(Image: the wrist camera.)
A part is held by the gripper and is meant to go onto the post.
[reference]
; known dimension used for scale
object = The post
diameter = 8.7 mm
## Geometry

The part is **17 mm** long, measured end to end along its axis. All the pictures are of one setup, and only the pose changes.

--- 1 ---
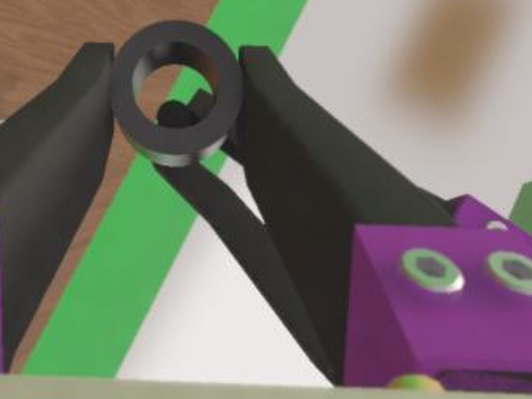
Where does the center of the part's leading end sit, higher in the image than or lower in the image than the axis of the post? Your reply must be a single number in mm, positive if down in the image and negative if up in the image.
0

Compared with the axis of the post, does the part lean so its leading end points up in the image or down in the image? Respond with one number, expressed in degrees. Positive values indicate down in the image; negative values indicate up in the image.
0.1
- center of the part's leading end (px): (175, 102)
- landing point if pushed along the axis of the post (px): (175, 116)

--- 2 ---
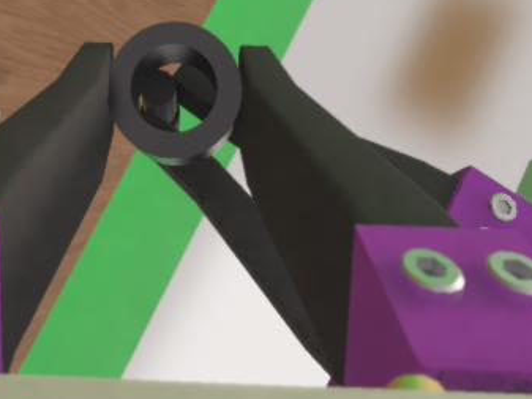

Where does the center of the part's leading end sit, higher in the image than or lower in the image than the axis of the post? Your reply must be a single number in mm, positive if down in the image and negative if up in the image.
4

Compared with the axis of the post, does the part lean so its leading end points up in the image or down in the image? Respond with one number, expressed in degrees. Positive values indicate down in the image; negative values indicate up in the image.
-3.4
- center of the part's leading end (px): (177, 101)
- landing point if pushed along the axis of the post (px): (177, 105)

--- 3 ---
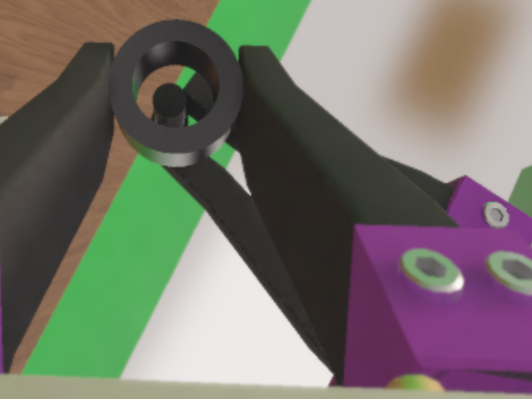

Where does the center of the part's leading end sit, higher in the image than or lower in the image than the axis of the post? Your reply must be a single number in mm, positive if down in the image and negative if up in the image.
4

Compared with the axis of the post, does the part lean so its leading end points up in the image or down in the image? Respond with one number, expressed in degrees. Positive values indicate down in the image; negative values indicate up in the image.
0.1
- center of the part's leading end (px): (175, 103)
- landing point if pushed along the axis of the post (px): (174, 115)

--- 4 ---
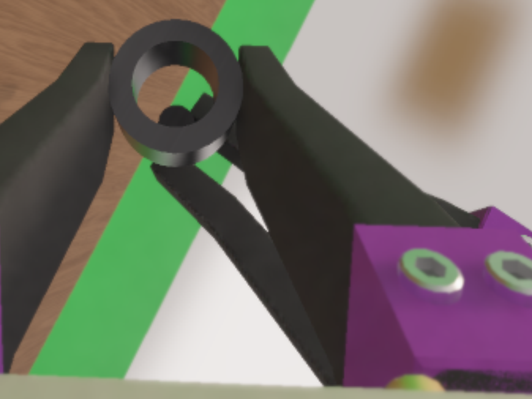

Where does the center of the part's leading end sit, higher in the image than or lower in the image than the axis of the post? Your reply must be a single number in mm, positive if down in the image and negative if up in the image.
-3

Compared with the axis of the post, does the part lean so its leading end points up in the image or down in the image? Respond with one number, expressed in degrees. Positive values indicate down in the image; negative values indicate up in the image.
0.3
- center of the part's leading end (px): (175, 103)
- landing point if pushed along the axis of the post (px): (175, 111)

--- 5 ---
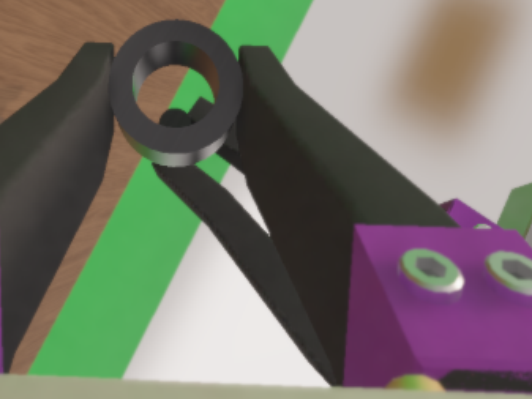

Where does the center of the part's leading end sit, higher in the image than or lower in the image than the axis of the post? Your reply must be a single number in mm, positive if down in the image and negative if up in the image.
0

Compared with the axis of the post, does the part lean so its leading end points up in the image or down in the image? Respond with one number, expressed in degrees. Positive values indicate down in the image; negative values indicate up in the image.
0.0
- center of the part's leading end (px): (175, 103)
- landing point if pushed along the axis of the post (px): (175, 124)

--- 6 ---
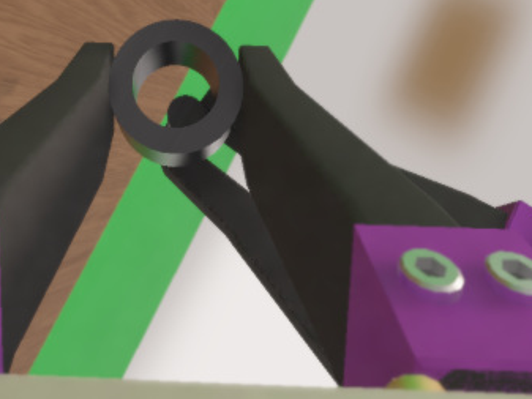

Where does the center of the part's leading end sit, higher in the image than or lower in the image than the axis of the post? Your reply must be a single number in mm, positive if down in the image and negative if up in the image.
-2

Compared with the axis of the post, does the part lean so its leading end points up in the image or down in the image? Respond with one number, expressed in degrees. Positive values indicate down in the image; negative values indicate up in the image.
0.0
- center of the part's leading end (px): (175, 103)
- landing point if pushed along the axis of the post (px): (175, 103)

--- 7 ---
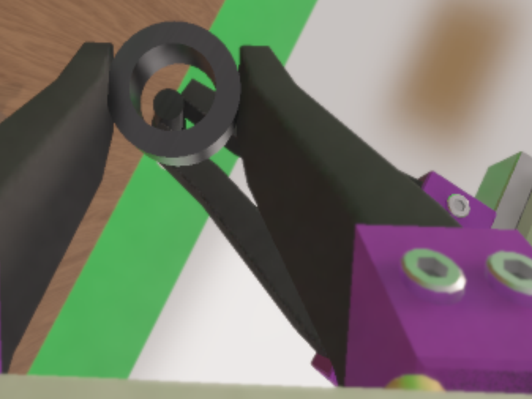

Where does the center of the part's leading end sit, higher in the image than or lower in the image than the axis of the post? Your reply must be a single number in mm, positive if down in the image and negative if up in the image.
7

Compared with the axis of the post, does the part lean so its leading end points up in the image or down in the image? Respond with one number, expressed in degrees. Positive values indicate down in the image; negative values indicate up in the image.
-3.7
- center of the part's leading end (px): (179, 102)
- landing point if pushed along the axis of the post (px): (178, 129)

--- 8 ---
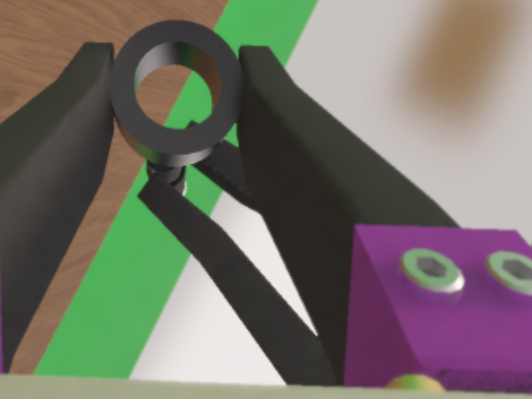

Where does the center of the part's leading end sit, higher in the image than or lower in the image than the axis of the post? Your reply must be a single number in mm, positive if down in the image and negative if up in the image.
-9

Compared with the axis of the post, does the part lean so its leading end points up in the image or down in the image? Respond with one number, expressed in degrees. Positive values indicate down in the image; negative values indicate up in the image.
0.0
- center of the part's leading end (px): (173, 102)
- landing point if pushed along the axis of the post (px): (174, 112)
